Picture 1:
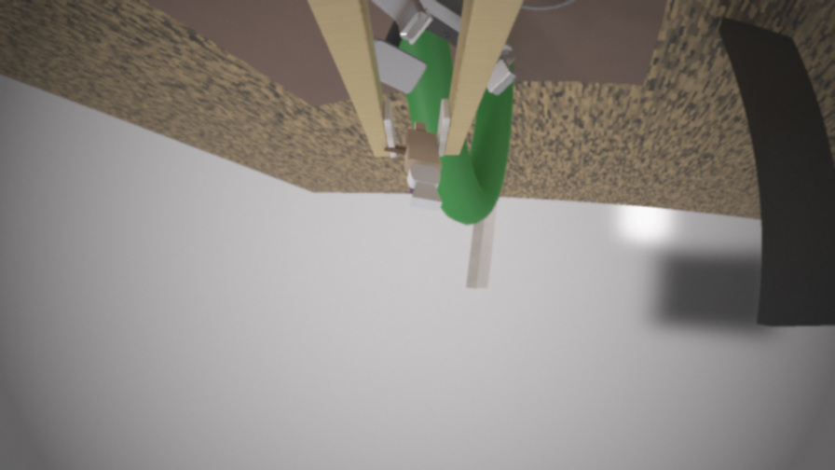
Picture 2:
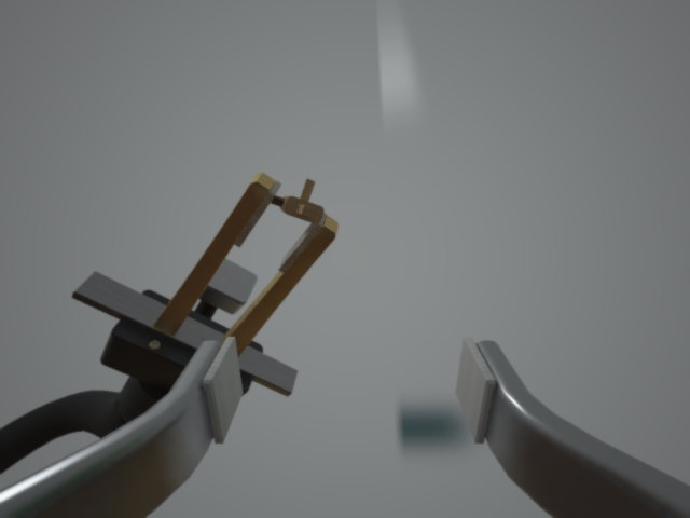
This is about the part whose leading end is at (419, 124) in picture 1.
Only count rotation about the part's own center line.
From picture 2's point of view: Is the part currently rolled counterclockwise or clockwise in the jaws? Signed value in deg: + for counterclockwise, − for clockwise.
14.1
